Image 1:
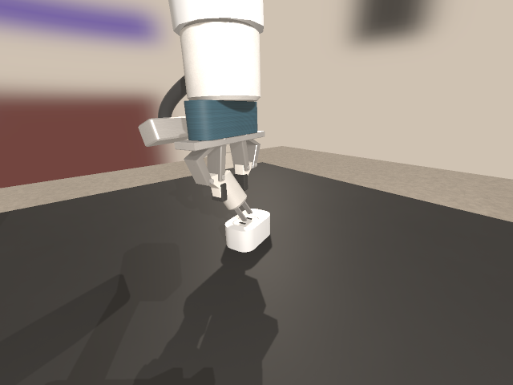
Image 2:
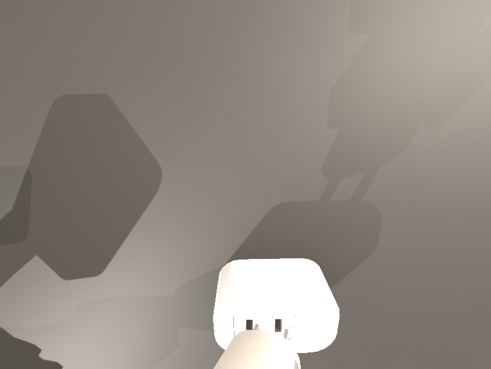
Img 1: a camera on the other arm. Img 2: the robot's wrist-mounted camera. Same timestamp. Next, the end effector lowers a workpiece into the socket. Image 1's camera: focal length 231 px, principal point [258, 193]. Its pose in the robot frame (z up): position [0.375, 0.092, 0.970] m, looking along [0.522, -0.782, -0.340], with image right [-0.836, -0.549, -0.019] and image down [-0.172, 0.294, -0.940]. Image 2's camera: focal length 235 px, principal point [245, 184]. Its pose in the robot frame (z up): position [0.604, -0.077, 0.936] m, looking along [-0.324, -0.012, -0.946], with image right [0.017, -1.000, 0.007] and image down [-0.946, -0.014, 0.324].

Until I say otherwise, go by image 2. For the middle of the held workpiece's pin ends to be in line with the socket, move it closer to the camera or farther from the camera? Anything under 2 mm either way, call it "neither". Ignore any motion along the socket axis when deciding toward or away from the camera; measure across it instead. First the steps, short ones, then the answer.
Image 2: tip at [271, 334], socket at [263, 326]
Image 1: tip at [248, 217], socket at [245, 220]
Let g be the gap along the axis, d the offset away from image 2's camera, and s the offset to the right in image 2
s ≈ 3.1 mm
In image 2 it looks 3.1 mm out along the axis: 0.77 g + 0.64 d - 0.01 s = 3.1
In image 1 it looks 3.7 mm out along the axis: 0.89 g - 0.22 d + 0.39 s = 3.7
Solving: g = 3.1 mm, d = 1.2 mm
So: neither
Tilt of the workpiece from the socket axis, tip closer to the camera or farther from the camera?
Farther
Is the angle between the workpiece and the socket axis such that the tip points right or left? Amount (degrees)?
Right, 13 degrees
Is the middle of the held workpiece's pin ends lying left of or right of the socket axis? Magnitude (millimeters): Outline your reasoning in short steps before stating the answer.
Tip at [271, 334], socket at [263, 326]
Gap along the axis ≈ 3.1 mm
Pushed straight in, it lands at [271, 327]
Its miss has a component of 7.0 px right
Scale that way ≈ 2.26 px/mm
Offset = 7.0 / 2.26 = 3.1 mm
So: Right, 3.1 mm
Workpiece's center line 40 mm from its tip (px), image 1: [227, 187]
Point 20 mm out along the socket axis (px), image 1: [245, 203]
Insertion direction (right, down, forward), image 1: [0.02, 0.94, 0.34]
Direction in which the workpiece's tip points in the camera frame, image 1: [0.53, 0.80, 0.28]
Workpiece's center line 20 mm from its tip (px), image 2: [262, 361]
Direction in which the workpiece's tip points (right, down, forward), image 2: [0.26, 0.13, 0.96]
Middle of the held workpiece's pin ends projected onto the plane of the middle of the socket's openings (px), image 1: [248, 219]
